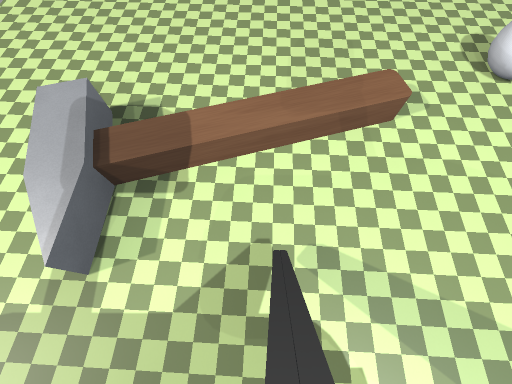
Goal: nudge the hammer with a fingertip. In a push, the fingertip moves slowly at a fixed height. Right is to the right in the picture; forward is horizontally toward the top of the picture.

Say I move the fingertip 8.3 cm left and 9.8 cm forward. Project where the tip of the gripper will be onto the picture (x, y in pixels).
(139, 96)

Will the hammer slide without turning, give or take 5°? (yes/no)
no

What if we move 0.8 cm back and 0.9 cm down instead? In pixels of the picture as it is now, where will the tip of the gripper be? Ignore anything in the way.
(278, 277)

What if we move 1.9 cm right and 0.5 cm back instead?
(322, 268)

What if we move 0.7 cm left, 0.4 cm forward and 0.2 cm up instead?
(264, 246)
